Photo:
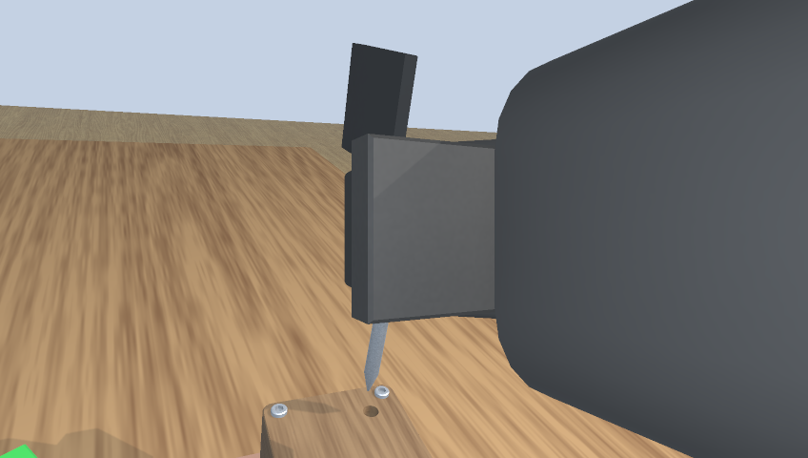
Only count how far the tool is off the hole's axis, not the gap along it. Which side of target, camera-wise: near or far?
Near.

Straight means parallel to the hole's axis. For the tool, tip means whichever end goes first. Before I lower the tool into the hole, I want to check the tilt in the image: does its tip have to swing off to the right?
Yes

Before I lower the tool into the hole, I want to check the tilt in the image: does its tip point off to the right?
No

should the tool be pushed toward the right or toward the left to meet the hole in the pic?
toward the right
